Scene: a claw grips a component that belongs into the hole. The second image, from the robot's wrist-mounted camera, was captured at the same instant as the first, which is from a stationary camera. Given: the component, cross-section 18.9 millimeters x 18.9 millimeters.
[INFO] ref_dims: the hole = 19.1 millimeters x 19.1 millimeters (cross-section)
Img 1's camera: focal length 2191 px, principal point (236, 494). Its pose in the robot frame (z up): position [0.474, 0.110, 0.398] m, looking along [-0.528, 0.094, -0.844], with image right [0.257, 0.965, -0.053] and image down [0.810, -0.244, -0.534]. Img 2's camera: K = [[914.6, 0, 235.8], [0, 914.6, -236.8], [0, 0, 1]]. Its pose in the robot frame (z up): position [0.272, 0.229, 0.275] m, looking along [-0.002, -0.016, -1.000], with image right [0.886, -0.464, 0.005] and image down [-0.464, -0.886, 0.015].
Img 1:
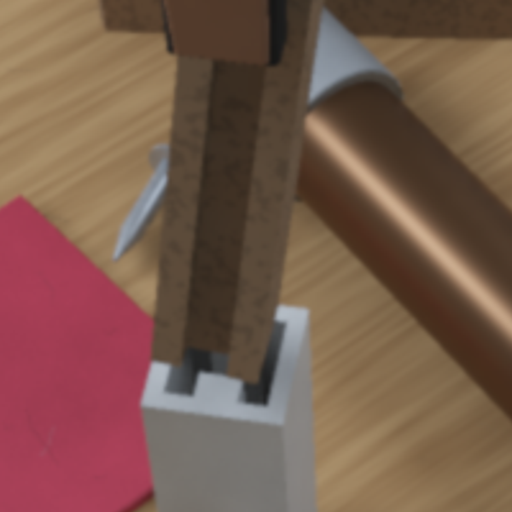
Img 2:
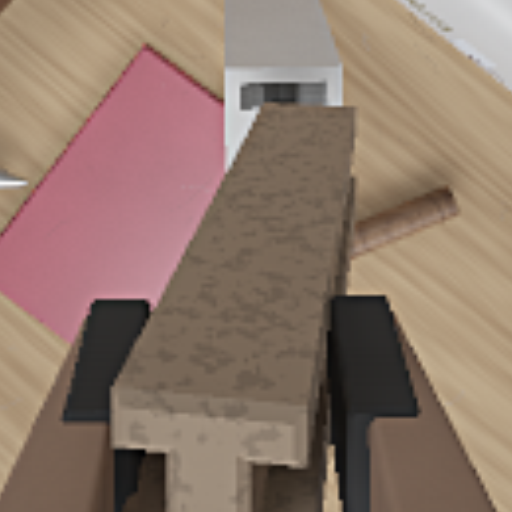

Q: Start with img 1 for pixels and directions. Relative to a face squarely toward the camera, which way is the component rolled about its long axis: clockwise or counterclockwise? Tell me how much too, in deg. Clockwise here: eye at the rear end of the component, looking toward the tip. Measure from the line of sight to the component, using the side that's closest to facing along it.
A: Clockwise, 7°
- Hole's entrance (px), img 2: (284, 126)
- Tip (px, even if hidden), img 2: (310, 150)
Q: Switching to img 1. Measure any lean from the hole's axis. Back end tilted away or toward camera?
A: away
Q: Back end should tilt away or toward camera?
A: toward
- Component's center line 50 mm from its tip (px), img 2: (279, 257)
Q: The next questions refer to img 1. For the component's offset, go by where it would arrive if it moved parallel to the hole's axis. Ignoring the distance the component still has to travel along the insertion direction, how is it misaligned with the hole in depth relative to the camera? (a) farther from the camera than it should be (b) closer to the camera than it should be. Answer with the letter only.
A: b
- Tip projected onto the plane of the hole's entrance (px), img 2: (305, 128)
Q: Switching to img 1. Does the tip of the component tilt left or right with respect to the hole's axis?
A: Left
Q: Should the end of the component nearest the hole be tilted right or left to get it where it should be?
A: right
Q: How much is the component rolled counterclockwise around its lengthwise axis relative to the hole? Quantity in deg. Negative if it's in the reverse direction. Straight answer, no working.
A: -1
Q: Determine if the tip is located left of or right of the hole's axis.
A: Left
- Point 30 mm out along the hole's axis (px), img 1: (215, 252)
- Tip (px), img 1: (214, 339)
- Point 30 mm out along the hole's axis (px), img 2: (293, 193)
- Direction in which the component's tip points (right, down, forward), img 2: [0.17, 0.09, 0.98]
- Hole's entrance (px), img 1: (225, 356)
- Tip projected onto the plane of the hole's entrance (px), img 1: (218, 377)
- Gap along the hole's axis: 11.2 mm
